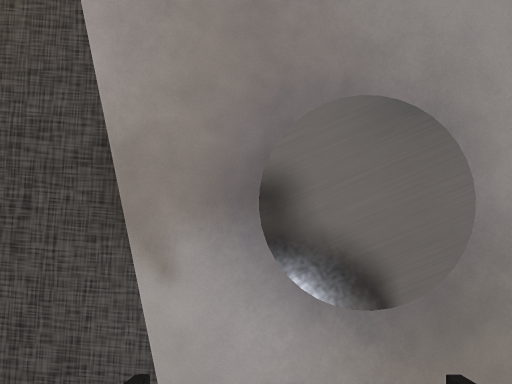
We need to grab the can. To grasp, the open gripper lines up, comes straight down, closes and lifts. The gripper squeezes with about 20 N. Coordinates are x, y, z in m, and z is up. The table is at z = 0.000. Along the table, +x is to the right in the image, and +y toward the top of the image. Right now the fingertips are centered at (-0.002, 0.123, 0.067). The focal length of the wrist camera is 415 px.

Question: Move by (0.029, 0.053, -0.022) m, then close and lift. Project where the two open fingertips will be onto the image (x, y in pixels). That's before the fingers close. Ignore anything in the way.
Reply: (244, 211) and (499, 210)

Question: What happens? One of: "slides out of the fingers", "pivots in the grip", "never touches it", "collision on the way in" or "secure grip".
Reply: never touches it

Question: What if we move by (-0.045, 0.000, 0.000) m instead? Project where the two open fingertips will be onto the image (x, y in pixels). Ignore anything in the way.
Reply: (11, 380) and (303, 380)

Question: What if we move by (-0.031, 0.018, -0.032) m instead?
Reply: (96, 298) and (332, 298)

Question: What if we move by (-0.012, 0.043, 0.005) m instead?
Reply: (106, 250) and (413, 248)
